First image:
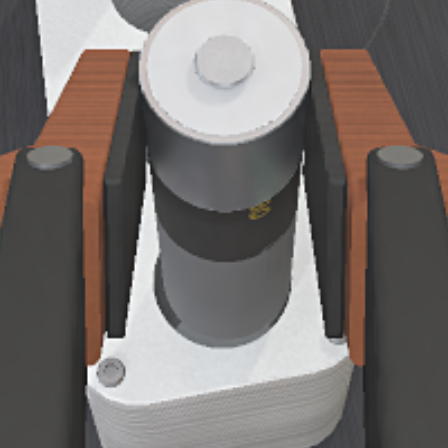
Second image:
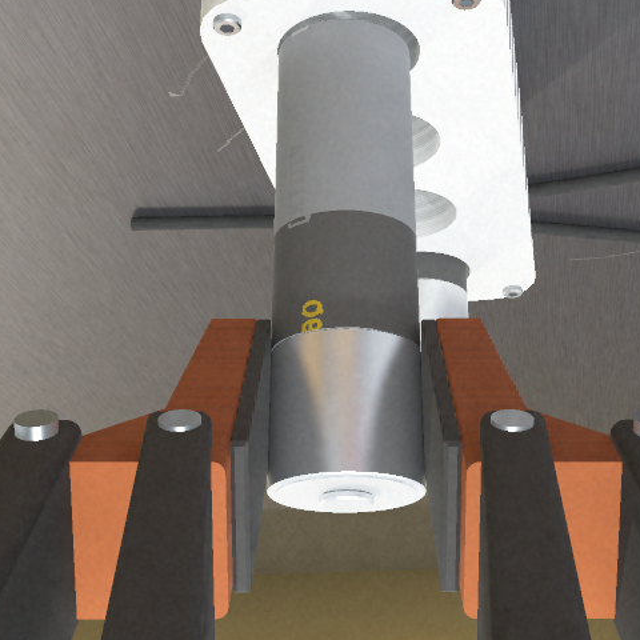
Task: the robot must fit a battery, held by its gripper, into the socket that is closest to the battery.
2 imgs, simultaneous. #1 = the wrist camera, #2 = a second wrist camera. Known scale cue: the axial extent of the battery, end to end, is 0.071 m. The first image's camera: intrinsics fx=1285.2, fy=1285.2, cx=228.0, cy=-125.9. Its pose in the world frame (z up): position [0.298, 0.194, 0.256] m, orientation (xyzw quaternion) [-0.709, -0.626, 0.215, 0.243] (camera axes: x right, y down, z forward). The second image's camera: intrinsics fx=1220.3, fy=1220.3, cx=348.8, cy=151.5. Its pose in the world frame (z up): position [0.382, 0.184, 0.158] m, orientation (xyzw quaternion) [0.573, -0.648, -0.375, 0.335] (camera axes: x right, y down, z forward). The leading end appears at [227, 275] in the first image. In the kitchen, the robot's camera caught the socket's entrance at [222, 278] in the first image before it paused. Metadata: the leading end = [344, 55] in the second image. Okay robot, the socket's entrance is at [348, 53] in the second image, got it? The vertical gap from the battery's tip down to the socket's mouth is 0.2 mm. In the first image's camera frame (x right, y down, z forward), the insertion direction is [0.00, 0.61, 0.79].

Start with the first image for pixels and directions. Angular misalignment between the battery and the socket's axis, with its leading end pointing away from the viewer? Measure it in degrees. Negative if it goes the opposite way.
0

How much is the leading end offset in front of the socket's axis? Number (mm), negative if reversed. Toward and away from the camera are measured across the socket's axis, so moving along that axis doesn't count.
-0.3

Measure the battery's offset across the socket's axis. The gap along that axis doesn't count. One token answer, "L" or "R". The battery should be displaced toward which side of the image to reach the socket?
L
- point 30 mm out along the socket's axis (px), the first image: [221, 203]
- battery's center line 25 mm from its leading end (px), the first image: [226, 214]
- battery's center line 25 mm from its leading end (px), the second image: [344, 193]
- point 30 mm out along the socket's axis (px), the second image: [349, 221]
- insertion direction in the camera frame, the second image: [0.00, -0.87, 0.49]
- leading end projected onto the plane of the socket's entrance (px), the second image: [344, 54]
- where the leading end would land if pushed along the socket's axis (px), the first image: [227, 276]
